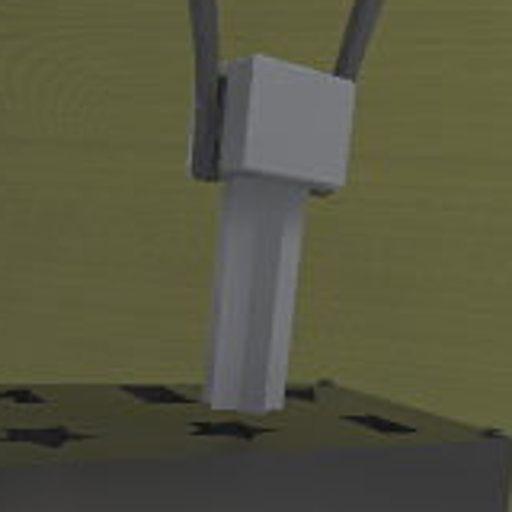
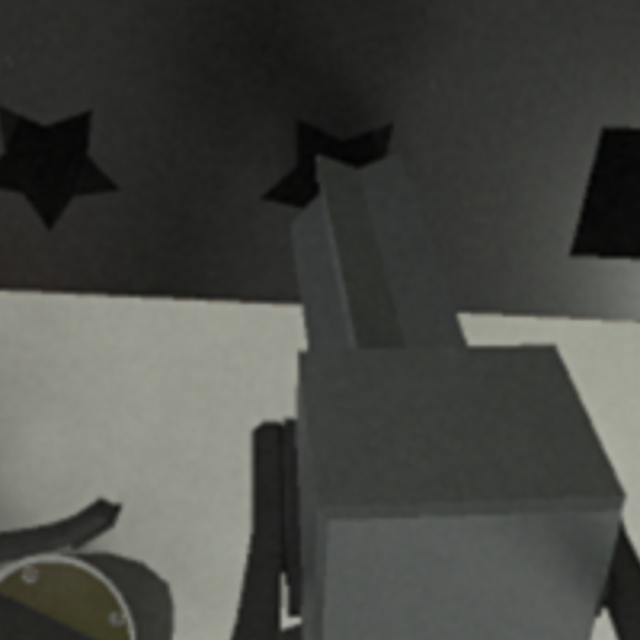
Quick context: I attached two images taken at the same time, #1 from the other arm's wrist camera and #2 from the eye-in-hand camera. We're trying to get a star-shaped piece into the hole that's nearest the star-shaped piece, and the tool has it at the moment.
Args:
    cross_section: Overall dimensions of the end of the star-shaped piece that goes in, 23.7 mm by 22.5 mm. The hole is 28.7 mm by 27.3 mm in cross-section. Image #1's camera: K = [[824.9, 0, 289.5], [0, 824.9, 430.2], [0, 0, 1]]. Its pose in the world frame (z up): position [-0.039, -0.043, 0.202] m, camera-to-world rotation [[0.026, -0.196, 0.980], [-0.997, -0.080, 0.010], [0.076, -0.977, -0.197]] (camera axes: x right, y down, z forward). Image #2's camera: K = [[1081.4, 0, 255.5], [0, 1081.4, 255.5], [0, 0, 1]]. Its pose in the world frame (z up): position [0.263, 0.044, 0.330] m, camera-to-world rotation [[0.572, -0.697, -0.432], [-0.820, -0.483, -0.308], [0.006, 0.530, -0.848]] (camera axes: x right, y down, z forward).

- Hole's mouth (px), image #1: (229,429)
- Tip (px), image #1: (240,406)
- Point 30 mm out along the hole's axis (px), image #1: (235,325)
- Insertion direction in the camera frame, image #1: [-0.08, 0.98, 0.20]
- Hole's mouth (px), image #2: (338,180)
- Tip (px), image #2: (355,203)
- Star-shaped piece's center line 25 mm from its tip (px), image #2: (375,280)
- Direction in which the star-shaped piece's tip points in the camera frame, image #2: [-0.05, -0.53, 0.85]
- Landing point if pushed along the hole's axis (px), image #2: (352,186)
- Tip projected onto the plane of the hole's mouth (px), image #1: (239,429)
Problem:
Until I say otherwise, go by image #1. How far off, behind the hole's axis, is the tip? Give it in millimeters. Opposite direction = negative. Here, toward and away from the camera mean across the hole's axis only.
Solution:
0.4
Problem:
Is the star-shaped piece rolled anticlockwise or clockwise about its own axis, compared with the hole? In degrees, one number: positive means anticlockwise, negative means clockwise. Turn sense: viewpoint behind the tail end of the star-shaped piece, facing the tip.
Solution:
4
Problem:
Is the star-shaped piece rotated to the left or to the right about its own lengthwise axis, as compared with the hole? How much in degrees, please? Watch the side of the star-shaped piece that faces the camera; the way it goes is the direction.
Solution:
Right, 4°
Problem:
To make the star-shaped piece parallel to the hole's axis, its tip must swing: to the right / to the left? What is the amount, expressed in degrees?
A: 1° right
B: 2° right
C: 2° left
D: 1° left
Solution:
B
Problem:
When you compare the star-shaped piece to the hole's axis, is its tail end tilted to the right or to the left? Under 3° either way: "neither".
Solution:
neither
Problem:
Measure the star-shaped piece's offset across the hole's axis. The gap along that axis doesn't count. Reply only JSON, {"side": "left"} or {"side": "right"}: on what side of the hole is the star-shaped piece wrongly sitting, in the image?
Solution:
{"side": "right"}
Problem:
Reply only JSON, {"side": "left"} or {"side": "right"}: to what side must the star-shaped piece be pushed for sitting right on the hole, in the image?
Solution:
{"side": "left"}
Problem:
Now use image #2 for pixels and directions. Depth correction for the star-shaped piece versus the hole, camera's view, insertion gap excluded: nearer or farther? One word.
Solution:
nearer
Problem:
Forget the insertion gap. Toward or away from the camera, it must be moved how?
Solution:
Toward the camera
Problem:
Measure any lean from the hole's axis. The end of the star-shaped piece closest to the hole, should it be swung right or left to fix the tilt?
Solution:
It should be swung right.
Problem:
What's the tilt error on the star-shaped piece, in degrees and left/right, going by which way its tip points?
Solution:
2° left
